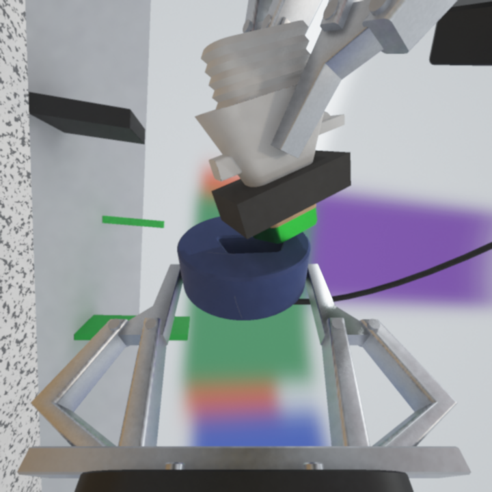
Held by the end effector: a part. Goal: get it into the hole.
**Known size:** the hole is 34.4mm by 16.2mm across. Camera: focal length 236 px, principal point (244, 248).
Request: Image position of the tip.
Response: (289, 228)
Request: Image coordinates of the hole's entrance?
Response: (252, 243)
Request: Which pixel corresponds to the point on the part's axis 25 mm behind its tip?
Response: (280, 178)
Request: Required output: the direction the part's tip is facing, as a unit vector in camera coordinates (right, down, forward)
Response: [0.25, 0.81, 0.53]
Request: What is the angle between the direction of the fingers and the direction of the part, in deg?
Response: 39
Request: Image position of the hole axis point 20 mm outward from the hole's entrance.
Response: (253, 204)
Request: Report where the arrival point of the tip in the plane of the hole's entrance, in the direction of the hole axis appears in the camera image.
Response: (287, 241)
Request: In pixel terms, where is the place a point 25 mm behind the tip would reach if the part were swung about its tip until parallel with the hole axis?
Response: (294, 175)
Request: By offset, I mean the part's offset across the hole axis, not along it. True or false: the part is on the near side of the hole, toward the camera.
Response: False
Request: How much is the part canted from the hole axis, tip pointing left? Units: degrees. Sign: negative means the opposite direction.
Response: -14
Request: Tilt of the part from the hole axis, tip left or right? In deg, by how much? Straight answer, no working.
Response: 14° right
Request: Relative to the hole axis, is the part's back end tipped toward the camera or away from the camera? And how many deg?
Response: 4° toward
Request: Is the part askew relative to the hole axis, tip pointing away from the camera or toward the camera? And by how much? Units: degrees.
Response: 4° away
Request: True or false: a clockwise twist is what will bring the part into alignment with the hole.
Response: True
